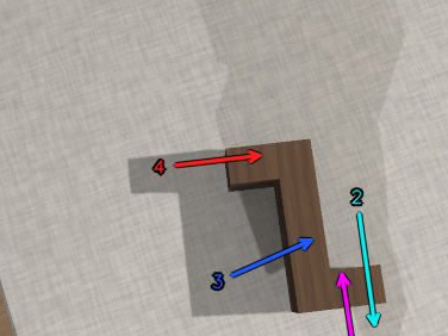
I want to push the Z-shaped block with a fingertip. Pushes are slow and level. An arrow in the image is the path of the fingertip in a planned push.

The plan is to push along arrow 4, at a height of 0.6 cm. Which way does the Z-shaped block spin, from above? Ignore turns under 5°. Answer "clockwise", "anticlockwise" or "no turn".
clockwise
